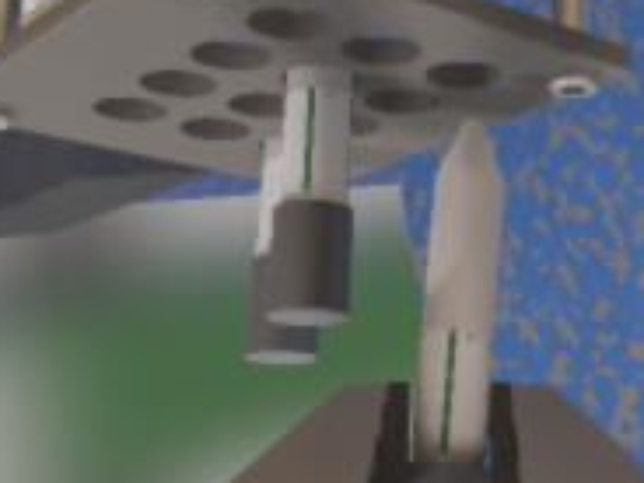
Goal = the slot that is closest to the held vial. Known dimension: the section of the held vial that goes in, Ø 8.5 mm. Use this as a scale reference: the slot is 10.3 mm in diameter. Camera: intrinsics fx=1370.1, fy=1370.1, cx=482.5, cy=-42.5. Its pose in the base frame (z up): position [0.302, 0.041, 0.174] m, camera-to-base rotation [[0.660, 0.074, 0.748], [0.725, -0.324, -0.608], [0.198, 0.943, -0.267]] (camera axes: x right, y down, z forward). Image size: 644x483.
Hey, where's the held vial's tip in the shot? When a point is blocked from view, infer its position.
[473, 121]
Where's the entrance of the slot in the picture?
[463, 75]
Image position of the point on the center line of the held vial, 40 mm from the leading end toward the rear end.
[448, 451]
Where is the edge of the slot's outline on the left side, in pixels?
[424, 75]
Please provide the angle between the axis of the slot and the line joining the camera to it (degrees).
69°
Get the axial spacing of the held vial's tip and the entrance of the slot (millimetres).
6.5 mm
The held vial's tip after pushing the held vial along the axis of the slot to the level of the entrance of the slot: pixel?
[473, 73]
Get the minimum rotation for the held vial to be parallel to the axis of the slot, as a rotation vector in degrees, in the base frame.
[-2, 3, -1]
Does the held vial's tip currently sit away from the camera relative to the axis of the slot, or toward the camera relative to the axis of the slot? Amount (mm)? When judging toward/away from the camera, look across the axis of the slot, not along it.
Toward, 0.5 mm
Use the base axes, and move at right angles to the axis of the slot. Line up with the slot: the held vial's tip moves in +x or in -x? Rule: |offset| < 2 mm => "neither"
neither
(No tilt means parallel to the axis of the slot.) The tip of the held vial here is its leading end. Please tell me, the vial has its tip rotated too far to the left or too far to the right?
Too far to the right.
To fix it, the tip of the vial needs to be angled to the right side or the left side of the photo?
It needs to be angled to the left side.
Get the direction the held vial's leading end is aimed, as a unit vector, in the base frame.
[0.31, 0.07, -0.95]
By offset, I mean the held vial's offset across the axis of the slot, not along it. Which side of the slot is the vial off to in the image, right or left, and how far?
Right, 1.3 mm
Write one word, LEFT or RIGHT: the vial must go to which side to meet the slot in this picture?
LEFT
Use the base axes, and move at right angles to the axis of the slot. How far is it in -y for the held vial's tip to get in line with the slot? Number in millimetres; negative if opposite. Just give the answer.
1.3
